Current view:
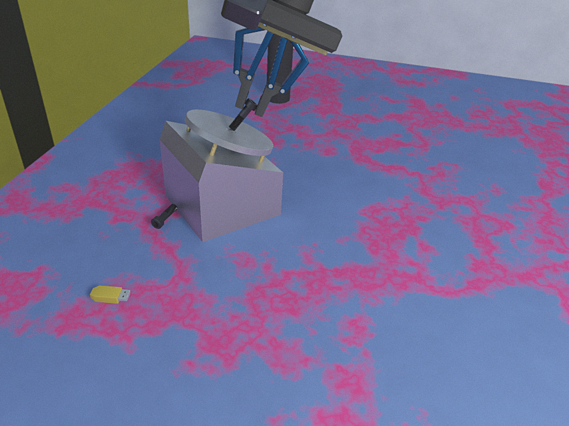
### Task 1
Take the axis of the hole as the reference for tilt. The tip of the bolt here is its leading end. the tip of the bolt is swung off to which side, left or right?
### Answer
left
